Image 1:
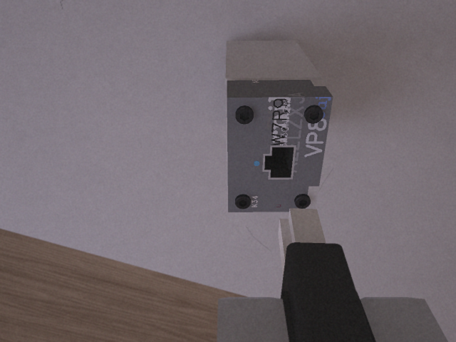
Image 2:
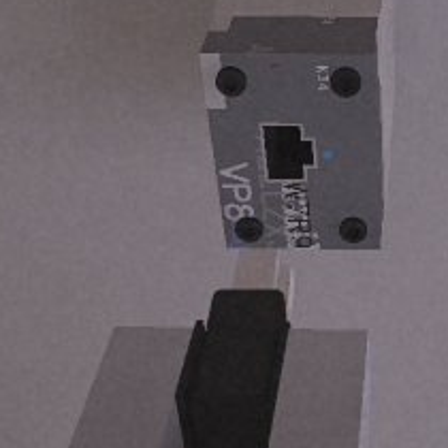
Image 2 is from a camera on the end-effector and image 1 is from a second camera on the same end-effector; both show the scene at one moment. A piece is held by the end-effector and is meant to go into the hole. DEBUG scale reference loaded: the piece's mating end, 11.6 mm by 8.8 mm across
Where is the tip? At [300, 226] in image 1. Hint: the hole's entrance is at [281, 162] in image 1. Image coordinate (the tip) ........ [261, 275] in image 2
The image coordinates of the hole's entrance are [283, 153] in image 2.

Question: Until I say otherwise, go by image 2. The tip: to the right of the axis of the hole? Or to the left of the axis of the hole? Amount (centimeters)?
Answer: right, 0.09 cm
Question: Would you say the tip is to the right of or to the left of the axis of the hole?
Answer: right
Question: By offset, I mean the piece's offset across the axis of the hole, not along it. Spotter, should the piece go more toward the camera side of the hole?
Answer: Yes
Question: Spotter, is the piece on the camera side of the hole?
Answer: No
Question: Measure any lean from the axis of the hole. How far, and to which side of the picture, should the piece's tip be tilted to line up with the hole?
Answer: 2.3° to the right
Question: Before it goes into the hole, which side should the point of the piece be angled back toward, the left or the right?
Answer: It should be angled back toward the right.
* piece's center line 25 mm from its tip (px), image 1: [317, 311]
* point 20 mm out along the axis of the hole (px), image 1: [290, 197]
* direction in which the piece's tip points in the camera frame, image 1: [0.04, -0.53, 0.84]
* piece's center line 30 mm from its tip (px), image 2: [243, 394]
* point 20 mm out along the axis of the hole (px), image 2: [271, 209]
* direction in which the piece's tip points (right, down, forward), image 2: [-0.03, -0.61, 0.79]
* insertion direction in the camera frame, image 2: [0.01, -0.61, 0.79]
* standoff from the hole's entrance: 3.63 cm
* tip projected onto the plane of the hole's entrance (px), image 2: [285, 165]
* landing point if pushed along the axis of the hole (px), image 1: [282, 155]
